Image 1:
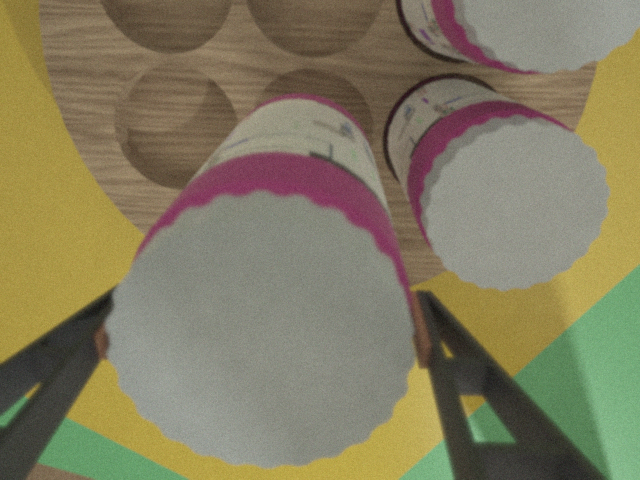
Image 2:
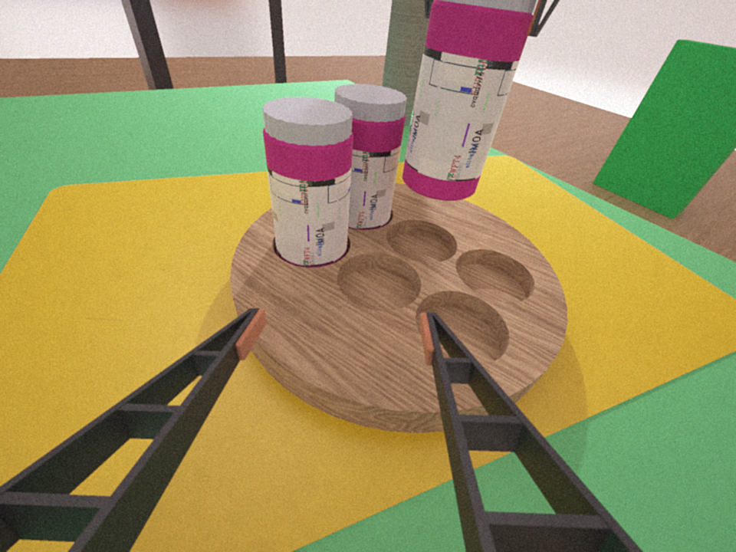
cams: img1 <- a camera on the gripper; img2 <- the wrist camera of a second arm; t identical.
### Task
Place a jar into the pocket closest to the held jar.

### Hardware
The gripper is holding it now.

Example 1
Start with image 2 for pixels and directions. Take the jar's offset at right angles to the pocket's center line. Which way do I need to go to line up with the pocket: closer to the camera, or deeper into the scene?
Closer to the camera.

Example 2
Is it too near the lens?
No

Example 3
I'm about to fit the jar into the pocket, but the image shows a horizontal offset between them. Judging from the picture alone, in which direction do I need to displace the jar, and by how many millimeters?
Left, 2 mm.
